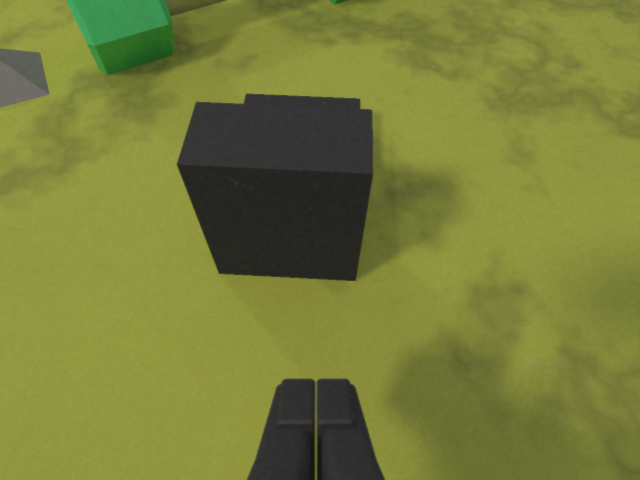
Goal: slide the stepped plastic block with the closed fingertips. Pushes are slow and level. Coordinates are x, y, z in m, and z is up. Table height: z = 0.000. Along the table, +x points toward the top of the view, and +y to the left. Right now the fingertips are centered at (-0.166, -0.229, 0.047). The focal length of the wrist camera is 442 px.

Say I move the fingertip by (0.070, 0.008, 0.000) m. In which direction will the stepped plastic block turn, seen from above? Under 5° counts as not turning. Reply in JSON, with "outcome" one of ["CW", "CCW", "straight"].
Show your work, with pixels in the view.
The push goes from (315, 416) to (291, 178).
In the view, it goes mostly up.
The center of mass is at (291, 182). Projected to the push's height, it's at (287, 133).
The push's line passes through the center of mass.
Pushing up, through the center of mass, slides it with almost no turn.
Answer: {"outcome": "straight"}

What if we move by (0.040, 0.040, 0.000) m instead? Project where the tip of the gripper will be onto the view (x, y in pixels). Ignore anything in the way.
(169, 263)

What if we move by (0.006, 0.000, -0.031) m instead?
(315, 417)
